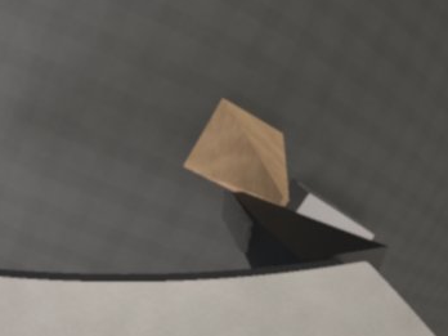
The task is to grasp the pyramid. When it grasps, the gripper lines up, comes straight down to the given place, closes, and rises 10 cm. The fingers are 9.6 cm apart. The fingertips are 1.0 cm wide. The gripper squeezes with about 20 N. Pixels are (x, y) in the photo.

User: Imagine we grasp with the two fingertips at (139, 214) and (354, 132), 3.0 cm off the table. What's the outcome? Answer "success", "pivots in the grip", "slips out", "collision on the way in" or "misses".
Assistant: success
